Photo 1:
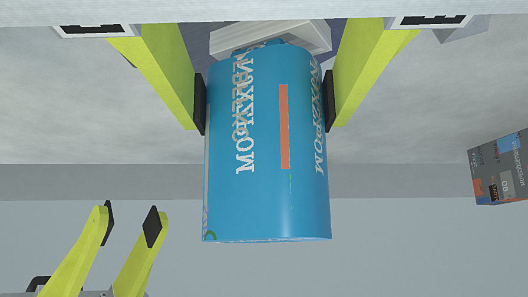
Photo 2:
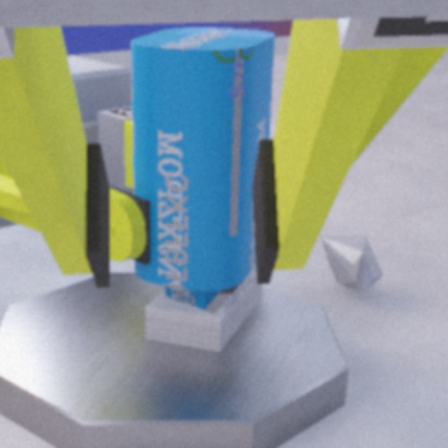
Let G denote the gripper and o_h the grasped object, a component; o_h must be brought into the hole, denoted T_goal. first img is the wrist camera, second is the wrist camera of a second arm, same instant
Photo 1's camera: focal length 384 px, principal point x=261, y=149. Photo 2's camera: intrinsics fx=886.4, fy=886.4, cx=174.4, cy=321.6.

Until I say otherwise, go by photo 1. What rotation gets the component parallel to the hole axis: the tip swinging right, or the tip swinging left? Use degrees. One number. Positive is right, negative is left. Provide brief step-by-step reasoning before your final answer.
Tip at x=263, y=53
50 mm back along its center line: x=265, y=170
If it were straight, that would be at x=266, y=169
The difference has a component of 0.8 px left
At about 2.61 px/mm, that's 0.8 / 2.61 = 0.3 mm
Its tail end leans asin(0.3 / 50) = 0° that way
Final answer: 0
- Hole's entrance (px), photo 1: x=270, y=52
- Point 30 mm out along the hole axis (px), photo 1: x=272, y=120
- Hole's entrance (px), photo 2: x=207, y=285
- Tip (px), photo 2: x=200, y=287
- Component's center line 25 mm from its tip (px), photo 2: x=201, y=212
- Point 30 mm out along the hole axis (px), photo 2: x=209, y=195
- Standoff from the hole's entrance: 0.3 mm
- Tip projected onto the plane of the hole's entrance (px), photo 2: x=200, y=288
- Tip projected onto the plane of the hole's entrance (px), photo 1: x=263, y=52

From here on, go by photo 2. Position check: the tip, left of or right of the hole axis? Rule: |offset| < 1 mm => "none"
Left

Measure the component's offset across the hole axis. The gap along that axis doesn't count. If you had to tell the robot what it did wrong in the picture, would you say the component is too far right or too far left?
I'd say it's too far left.
